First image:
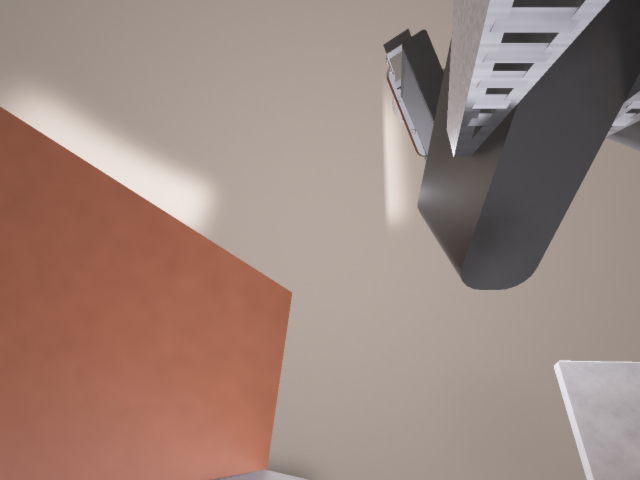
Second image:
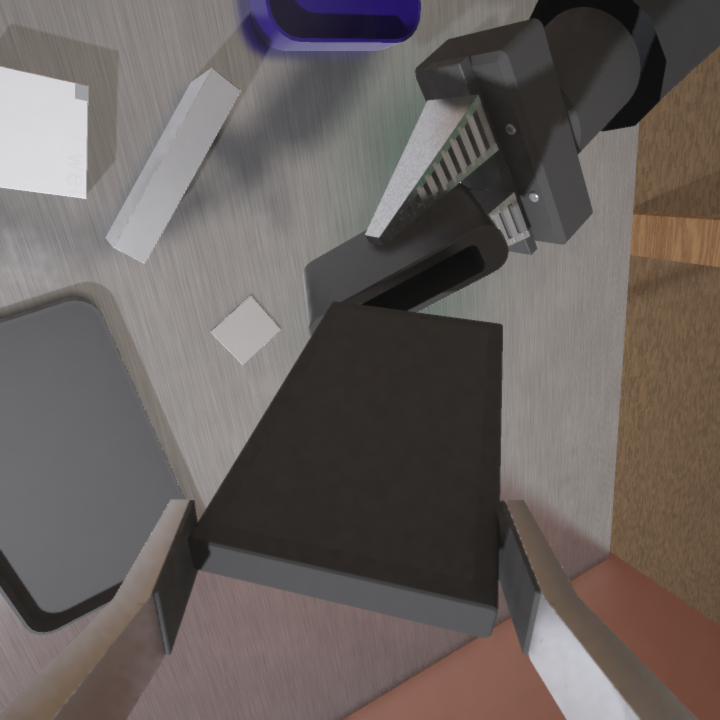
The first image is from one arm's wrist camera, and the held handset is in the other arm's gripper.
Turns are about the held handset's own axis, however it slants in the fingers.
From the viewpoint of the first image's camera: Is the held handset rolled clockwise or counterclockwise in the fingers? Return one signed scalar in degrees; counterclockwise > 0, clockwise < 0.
1
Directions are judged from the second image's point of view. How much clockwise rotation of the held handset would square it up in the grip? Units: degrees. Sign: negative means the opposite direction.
-1
